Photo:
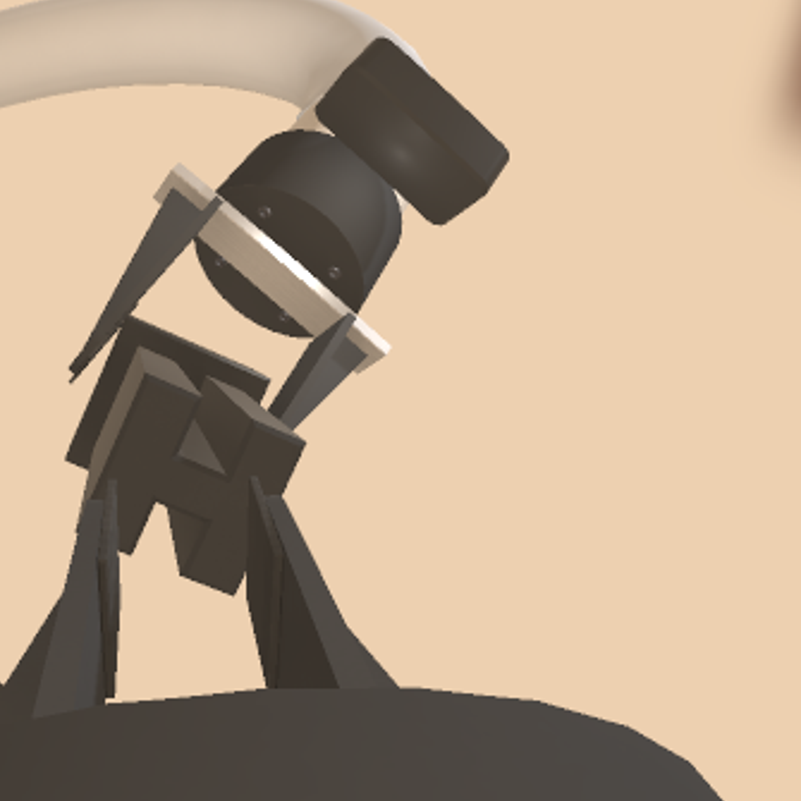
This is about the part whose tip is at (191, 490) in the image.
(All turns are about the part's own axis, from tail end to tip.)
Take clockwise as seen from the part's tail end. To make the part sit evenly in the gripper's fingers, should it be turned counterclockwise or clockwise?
counterclockwise

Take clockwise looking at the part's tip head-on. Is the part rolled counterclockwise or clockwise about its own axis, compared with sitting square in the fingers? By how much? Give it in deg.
17° counterclockwise

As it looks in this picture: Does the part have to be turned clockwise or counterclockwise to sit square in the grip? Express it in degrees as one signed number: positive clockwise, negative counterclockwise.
17
